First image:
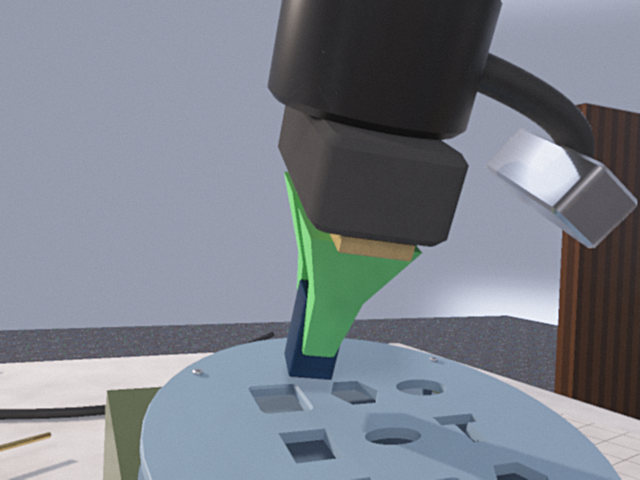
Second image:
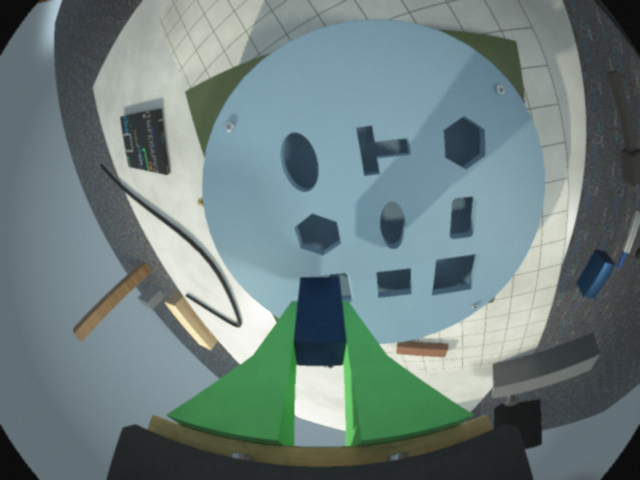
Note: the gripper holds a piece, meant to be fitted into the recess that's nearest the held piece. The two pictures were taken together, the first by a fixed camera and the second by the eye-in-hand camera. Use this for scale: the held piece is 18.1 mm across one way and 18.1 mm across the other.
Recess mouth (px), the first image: [280, 397]
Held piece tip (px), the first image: [307, 366]
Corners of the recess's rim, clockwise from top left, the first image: [249, 387], [294, 384], [311, 408], [264, 412]
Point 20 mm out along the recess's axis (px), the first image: [286, 353]
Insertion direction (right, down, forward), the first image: [-0.14, 0.96, 0.23]
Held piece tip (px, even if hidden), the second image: [320, 291]
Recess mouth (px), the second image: [331, 289]
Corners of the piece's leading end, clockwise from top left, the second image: [300, 276], [339, 276], [337, 303], [302, 303]
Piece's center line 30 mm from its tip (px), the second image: [320, 343]
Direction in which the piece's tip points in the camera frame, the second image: [0.00, -0.50, 0.87]
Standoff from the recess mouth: 12.2 mm
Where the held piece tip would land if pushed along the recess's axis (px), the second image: [323, 274]
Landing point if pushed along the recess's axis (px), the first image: [303, 393]

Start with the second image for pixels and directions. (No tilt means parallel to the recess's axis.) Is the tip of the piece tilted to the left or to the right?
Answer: The tip is tilted to the left.

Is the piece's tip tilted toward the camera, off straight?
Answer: No.

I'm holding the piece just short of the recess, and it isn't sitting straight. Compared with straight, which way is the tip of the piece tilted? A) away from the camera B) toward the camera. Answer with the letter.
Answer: A

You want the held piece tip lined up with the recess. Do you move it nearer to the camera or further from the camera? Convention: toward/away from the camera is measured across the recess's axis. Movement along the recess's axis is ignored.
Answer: Further

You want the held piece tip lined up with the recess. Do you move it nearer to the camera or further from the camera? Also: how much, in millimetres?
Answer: Further, 10.0 mm

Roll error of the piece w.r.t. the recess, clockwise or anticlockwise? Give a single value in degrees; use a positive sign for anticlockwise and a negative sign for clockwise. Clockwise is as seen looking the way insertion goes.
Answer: -12
